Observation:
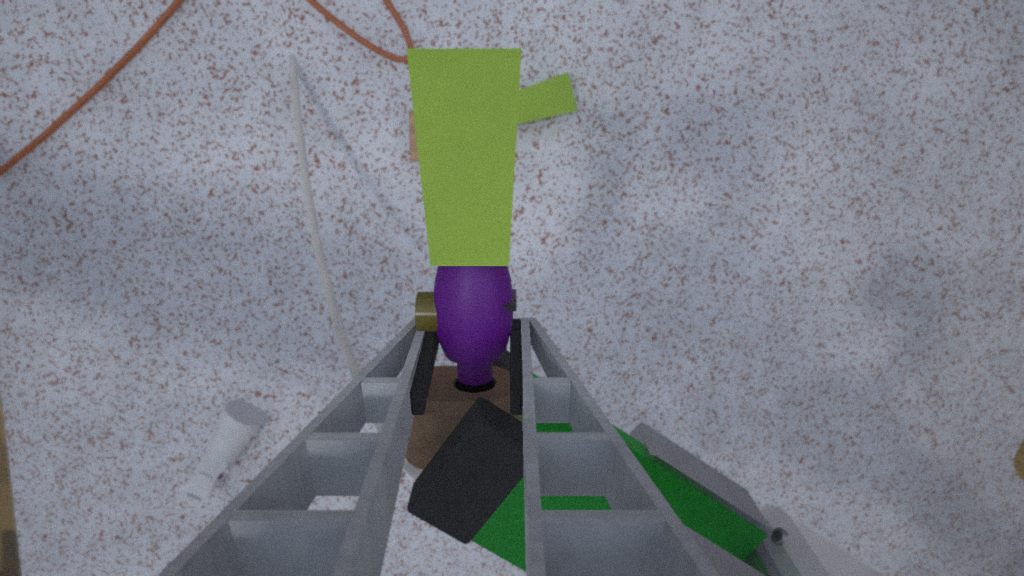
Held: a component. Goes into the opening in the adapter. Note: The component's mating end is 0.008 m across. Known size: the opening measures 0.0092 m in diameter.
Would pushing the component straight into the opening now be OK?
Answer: Yes. It's lined up and straight, so guide it straight in.
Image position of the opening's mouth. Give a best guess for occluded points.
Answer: x=474, y=382
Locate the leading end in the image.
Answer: x=474, y=377
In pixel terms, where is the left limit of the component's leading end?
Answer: x=458, y=378
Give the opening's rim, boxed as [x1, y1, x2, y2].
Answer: [454, 374, 494, 392]
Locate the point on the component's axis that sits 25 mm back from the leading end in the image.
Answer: x=472, y=271
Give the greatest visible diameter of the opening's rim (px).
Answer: 40
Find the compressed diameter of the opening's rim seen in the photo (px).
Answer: 18
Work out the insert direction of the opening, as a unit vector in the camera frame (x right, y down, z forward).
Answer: [0.00, 0.96, 0.29]
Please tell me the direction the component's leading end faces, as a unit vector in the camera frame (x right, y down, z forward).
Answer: [0.00, 0.96, 0.29]
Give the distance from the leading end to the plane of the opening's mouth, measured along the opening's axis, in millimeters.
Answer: 1.3
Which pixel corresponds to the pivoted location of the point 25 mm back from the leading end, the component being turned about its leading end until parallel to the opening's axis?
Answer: x=472, y=271
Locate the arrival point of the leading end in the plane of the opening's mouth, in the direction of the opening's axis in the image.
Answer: x=475, y=382
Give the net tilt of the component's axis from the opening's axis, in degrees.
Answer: 0
